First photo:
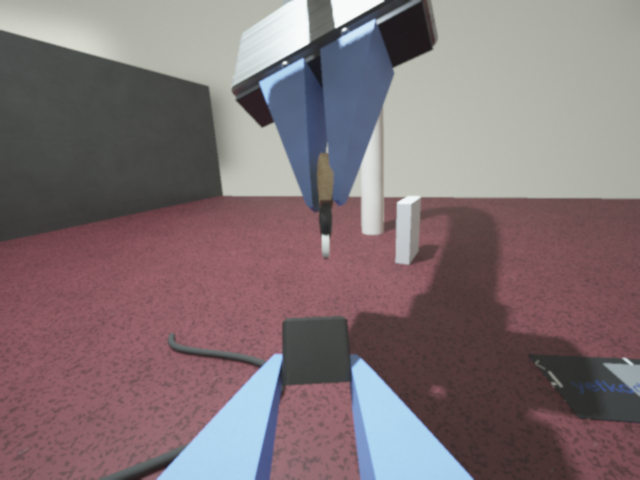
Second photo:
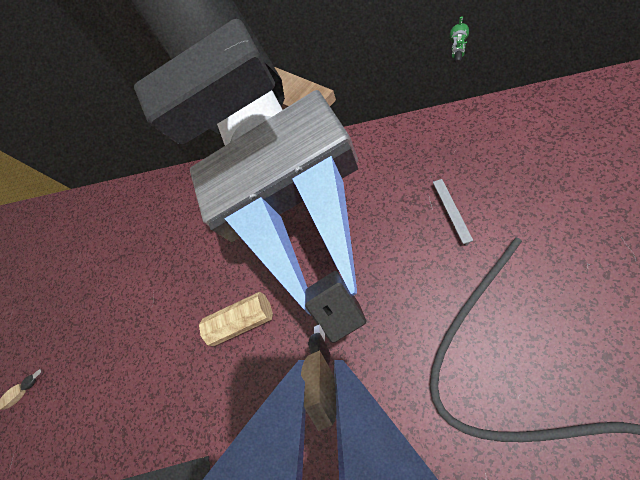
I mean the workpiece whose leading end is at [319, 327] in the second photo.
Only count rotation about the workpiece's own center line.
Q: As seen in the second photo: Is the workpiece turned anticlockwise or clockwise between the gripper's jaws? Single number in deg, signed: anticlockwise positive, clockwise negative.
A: 26.4
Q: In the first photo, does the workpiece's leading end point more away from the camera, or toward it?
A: toward
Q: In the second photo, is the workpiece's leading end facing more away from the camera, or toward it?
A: away
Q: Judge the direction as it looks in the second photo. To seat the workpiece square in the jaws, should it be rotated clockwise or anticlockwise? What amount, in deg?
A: clockwise, 26.4 degrees
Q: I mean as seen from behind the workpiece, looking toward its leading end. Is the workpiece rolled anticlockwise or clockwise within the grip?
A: anticlockwise
